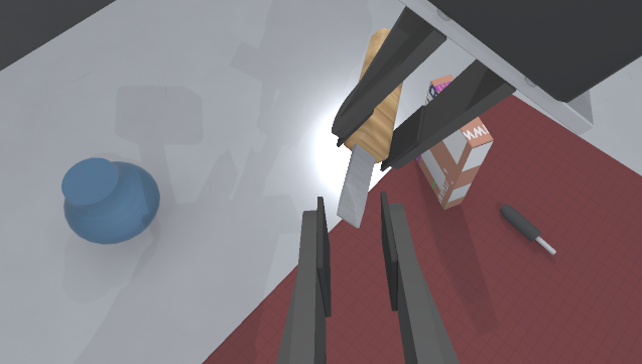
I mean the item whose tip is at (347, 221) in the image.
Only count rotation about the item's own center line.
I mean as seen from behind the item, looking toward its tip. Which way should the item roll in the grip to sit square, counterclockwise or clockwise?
clockwise
